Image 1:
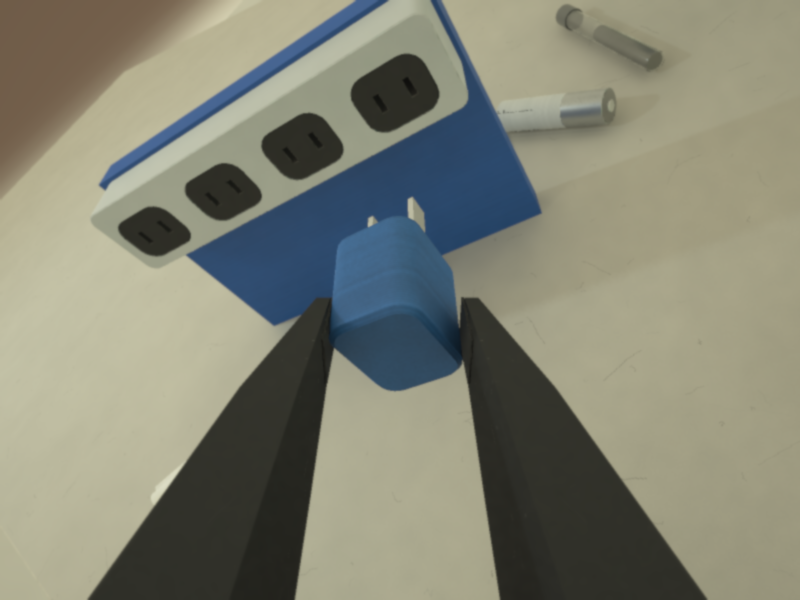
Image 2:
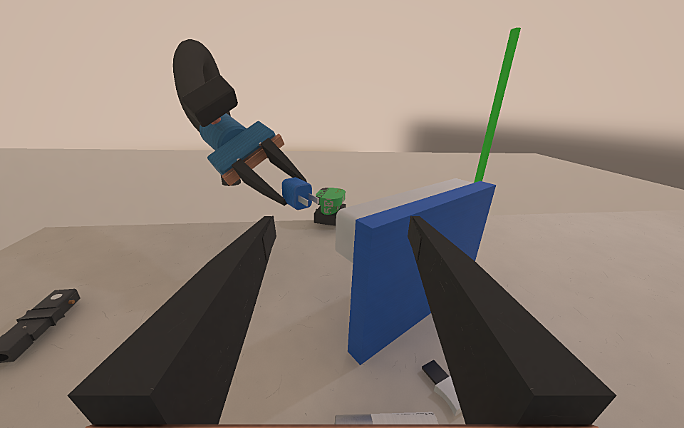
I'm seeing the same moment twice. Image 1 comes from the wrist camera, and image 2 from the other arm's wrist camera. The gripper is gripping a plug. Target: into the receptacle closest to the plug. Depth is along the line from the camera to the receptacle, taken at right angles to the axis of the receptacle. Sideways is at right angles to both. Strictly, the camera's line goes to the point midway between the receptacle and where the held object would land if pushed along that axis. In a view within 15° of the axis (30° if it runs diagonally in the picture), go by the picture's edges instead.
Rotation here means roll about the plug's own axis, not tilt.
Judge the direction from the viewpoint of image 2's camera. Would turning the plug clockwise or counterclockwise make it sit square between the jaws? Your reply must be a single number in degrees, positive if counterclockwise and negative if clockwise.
31
